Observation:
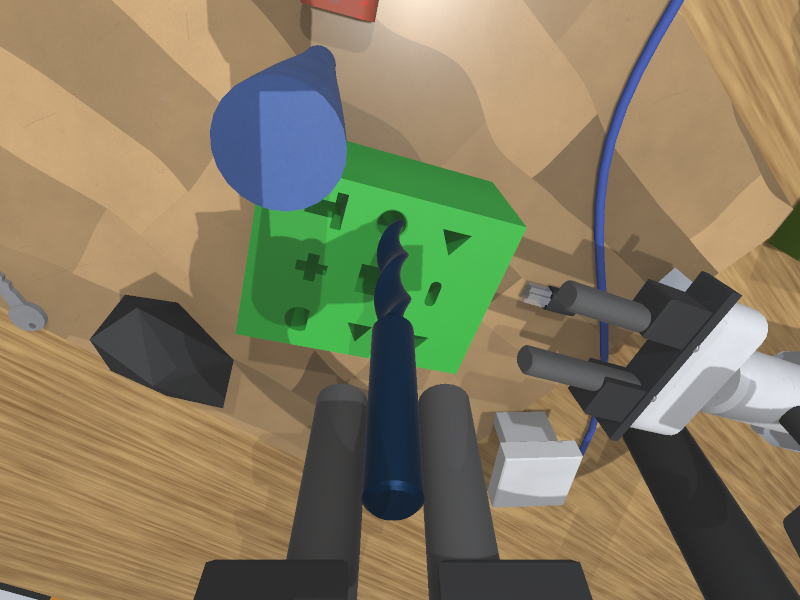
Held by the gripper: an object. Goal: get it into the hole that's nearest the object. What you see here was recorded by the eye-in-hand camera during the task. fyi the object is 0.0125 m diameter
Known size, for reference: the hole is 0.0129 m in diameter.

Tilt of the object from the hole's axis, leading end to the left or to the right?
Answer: Right
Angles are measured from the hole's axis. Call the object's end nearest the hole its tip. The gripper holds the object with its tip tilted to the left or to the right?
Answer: The tip is tilted to the right.
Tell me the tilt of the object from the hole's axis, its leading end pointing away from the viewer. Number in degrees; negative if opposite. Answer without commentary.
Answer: 1
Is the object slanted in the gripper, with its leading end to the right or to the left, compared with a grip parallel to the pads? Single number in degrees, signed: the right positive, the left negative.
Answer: 0
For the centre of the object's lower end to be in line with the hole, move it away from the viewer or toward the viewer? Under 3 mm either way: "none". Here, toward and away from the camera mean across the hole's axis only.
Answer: none
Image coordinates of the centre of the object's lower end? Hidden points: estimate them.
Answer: [392, 230]
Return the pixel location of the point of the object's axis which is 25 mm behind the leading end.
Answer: [392, 257]
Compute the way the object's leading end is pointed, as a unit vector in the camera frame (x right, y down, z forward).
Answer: [0.00, -0.54, 0.84]
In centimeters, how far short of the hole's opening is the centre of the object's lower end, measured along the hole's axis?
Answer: 0.6 cm
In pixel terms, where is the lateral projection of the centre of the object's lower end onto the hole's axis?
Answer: [392, 230]
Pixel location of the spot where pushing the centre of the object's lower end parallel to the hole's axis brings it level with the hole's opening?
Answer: [391, 225]
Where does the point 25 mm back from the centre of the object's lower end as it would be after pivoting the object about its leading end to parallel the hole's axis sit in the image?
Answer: [397, 257]
